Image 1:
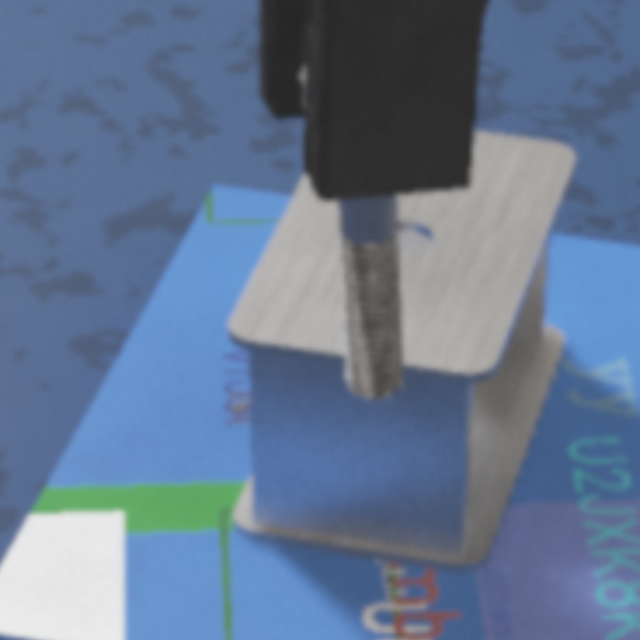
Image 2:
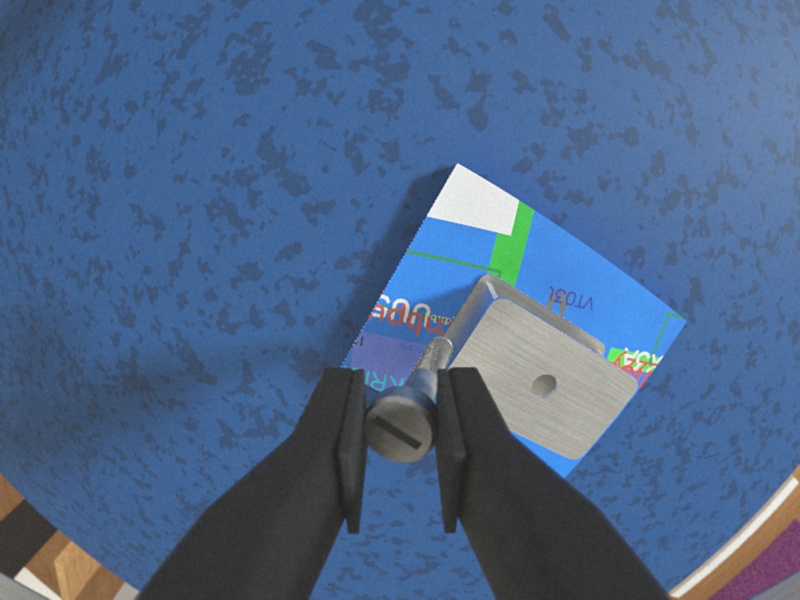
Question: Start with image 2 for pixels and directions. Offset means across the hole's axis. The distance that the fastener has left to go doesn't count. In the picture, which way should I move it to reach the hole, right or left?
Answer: right

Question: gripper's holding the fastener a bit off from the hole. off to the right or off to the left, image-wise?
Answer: to the left

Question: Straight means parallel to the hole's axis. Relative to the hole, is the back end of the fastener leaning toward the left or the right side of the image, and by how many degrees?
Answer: Toward the left side, 7 degrees

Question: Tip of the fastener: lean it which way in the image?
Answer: Left

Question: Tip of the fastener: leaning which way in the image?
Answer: Right

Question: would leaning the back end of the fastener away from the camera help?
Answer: yes

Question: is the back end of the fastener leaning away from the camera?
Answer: no

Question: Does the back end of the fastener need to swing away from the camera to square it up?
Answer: Yes

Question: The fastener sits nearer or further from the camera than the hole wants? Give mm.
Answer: Nearer, 25 mm.
